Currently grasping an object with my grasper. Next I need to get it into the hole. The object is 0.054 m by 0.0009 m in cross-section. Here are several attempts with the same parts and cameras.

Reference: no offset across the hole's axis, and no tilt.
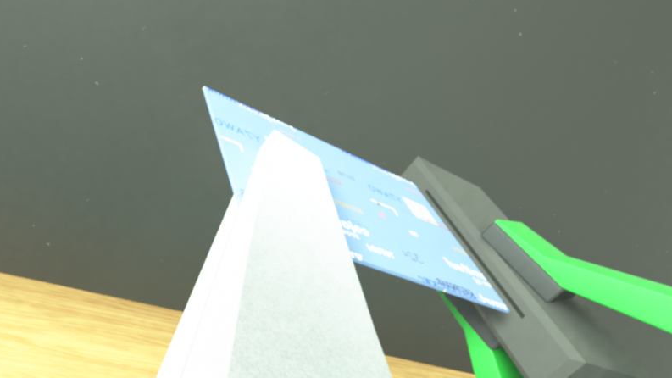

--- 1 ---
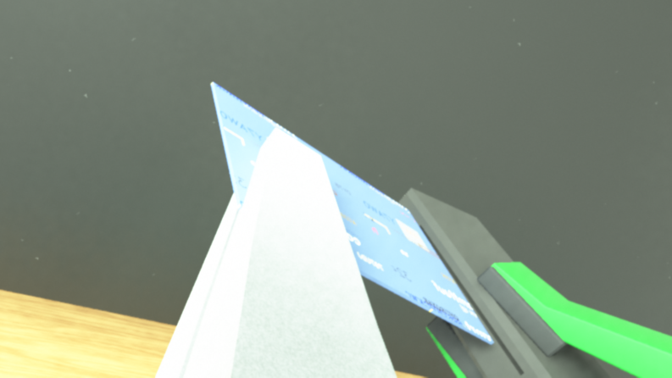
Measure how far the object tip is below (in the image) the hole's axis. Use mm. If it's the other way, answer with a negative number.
-4.1
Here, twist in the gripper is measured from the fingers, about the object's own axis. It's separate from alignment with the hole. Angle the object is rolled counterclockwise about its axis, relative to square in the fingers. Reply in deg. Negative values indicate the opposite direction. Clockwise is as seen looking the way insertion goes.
0
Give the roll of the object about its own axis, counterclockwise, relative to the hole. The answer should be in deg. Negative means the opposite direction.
0
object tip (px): [444, 268]
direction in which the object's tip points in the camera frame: [0.76, 0.48, 0.44]

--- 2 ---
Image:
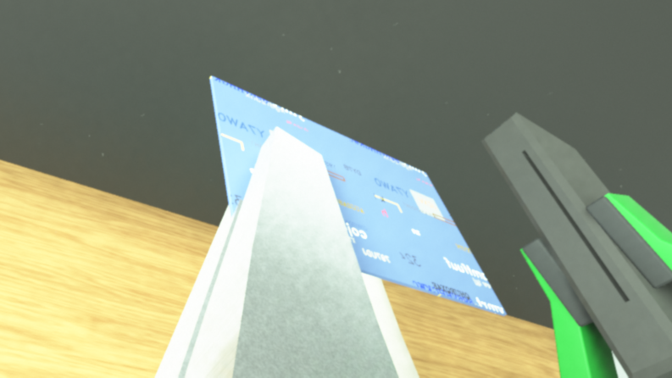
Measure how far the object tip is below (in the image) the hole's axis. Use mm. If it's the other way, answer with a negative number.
18.6
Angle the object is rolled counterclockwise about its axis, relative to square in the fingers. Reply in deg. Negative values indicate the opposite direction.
-7
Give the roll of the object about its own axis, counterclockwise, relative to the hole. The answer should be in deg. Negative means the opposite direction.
4
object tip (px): [460, 235]
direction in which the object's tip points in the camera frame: [0.83, 0.34, 0.45]

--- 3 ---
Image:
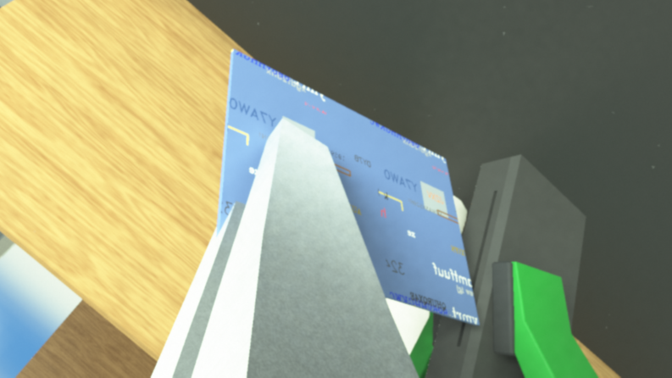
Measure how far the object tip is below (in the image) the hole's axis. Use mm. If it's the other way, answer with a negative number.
-2.8
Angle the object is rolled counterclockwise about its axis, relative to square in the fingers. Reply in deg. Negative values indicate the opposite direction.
-26
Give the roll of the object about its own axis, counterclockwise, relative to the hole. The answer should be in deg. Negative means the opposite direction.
14
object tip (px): [460, 234]
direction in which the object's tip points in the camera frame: [0.81, 0.36, 0.46]

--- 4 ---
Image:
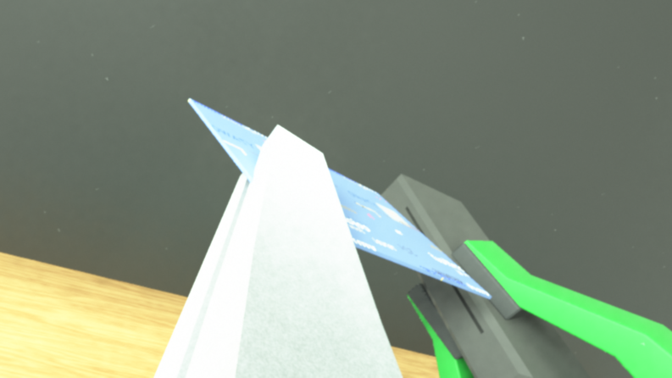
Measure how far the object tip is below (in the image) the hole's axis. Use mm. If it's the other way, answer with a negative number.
-5.5
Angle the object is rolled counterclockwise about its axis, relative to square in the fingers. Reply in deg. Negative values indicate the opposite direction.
10
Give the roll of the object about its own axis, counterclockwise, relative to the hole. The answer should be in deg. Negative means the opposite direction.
13
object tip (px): [427, 239]
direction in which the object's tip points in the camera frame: [0.73, 0.37, 0.58]
